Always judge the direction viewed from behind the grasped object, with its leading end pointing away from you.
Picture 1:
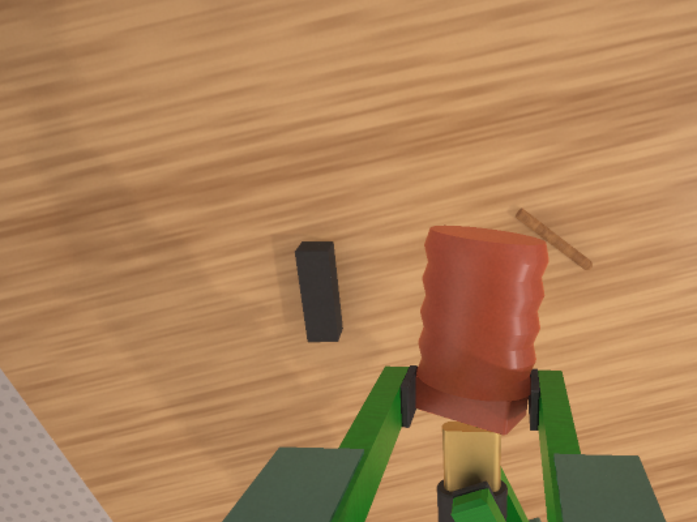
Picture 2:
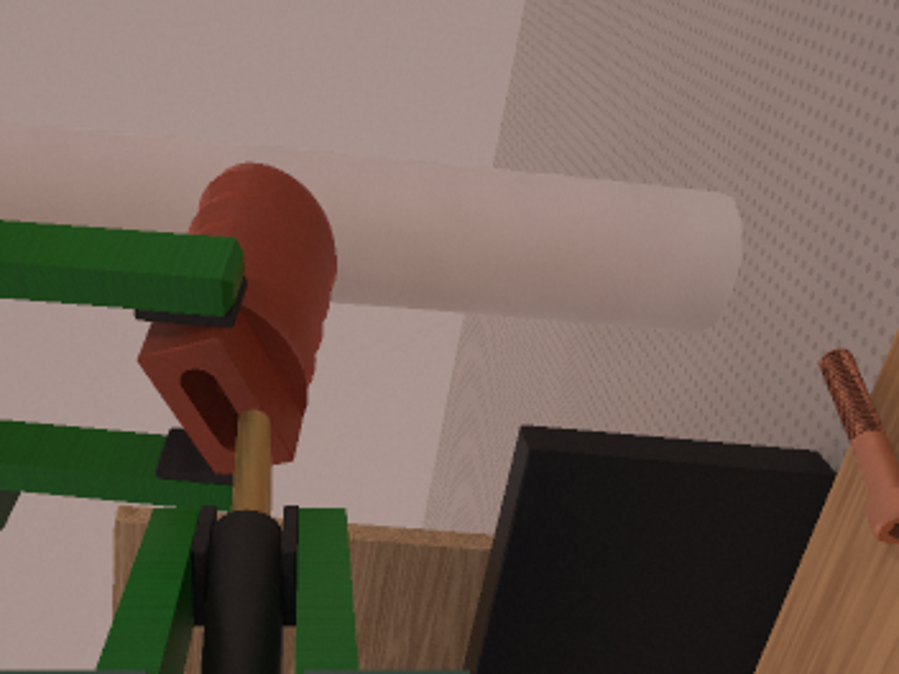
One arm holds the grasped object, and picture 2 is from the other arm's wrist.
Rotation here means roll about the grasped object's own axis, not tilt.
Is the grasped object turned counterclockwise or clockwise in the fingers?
Clockwise
